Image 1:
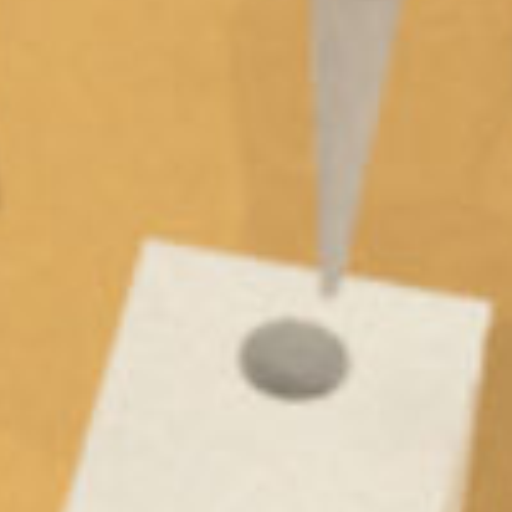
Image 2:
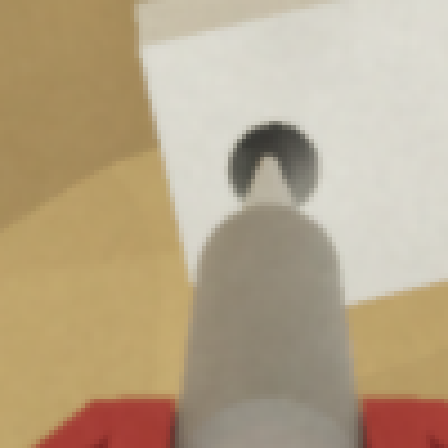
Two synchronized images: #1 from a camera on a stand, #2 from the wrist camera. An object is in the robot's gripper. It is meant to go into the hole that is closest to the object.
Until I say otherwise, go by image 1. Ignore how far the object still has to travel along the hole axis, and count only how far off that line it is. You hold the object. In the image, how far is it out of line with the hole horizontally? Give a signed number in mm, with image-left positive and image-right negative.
-2 mm
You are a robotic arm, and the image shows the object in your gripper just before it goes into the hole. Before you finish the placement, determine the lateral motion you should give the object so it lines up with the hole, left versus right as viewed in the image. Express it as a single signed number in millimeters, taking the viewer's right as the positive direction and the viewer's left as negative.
-2 mm
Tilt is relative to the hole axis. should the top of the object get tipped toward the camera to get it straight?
yes
